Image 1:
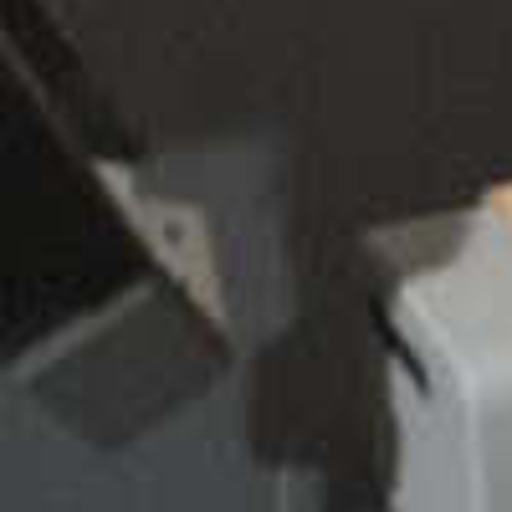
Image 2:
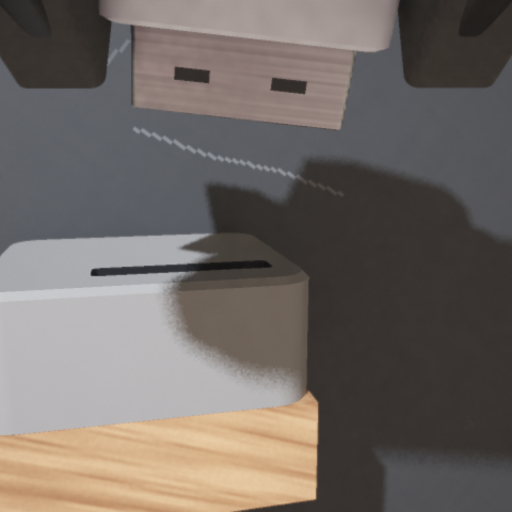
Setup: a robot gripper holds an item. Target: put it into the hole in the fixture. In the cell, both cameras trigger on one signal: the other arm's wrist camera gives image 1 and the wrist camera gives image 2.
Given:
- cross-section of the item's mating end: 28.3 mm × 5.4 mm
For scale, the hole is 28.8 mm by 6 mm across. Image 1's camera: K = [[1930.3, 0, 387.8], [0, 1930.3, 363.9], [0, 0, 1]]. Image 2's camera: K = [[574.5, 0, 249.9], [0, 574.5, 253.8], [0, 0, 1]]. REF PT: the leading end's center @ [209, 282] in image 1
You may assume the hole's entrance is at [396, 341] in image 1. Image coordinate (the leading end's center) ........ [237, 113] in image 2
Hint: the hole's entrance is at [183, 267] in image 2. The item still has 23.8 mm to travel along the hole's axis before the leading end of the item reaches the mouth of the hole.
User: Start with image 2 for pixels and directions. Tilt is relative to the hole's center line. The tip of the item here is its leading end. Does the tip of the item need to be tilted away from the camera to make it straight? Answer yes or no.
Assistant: no

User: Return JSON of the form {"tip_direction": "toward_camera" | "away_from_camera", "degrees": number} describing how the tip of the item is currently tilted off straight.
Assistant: {"tip_direction": "away_from_camera", "degrees": 21.5}

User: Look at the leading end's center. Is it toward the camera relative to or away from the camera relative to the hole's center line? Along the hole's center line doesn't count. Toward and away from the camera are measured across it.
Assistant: Toward

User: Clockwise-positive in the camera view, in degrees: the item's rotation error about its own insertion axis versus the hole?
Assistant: 13.8°

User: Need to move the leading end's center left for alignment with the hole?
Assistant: Yes

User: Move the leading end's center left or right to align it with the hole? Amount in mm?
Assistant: Left, 8.4 mm

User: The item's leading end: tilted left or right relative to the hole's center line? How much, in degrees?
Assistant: Left, 4.4°
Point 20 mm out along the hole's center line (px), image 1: [257, 371]
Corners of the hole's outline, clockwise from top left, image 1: [365, 280], [427, 368], [430, 407], [368, 317]
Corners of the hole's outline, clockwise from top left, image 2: [91, 268], [265, 260], [274, 267], [90, 276]
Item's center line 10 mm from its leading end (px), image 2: [244, 37]
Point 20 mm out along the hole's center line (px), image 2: [180, 141]
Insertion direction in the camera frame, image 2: [0.00, 0.98, 0.20]
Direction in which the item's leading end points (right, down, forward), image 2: [-0.10, 0.84, 0.53]
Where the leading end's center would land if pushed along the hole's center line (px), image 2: [238, 282]
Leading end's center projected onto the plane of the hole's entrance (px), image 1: [375, 248]

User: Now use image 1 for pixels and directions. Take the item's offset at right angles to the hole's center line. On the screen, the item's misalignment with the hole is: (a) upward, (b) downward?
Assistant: (a) upward

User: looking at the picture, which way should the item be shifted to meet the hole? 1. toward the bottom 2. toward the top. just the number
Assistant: 1
